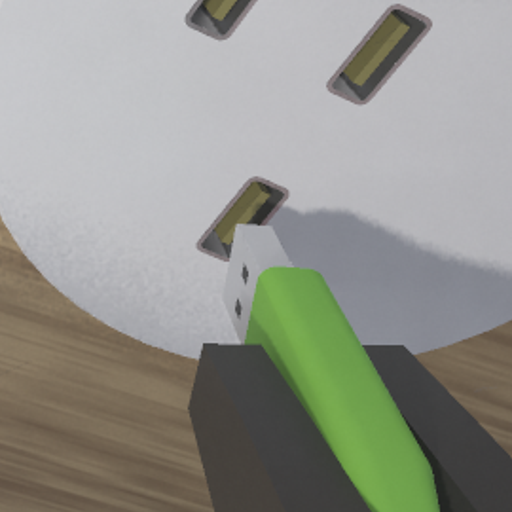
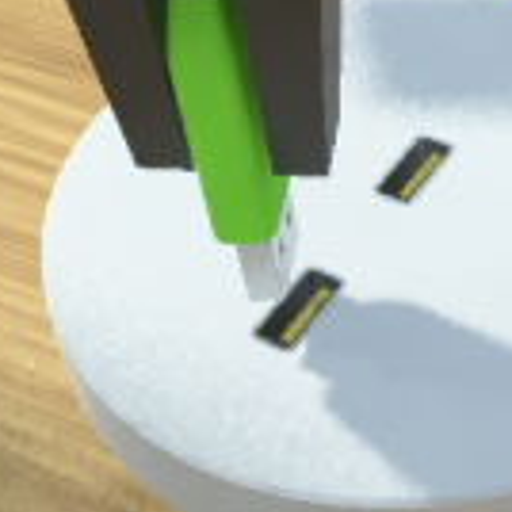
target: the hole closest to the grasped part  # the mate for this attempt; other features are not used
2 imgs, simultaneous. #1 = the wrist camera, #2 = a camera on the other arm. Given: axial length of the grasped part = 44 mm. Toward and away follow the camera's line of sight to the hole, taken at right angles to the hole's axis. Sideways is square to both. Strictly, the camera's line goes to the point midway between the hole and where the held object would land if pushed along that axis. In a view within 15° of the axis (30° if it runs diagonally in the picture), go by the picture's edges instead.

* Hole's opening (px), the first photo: [242, 220]
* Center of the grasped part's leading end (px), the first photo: [246, 262]
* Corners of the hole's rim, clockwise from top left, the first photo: [253, 179], [286, 193], [230, 259], [199, 246]
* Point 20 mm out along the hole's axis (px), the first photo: [305, 334]
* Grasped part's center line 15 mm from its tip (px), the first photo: [286, 348]
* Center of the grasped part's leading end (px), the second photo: [275, 267]
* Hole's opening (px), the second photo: [299, 307]
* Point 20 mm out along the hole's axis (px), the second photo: [284, 195]
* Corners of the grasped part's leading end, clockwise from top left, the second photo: [265, 234], [300, 234], [285, 302], [248, 302]
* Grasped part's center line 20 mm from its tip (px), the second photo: [245, 140]
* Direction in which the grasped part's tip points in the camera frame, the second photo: [0.10, 0.76, 0.64]
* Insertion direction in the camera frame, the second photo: [0.03, 0.72, 0.69]
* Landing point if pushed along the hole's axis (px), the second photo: [281, 309]
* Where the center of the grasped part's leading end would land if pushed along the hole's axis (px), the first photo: [224, 221]
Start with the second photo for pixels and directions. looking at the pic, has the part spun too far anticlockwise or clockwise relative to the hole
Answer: anticlockwise
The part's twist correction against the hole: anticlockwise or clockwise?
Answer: The twist correction is clockwise.
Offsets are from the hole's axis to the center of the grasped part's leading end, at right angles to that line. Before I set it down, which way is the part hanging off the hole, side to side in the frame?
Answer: Left
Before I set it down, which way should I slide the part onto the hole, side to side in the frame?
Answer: Right
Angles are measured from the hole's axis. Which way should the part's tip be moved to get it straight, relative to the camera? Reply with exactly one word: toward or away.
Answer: away
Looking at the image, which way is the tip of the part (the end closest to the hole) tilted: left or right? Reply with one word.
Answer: right
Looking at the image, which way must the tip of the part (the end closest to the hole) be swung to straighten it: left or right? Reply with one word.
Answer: left
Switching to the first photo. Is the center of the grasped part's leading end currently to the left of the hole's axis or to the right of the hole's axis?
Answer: Left
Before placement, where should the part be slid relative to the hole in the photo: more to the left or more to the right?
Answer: It should be slid more to the right.
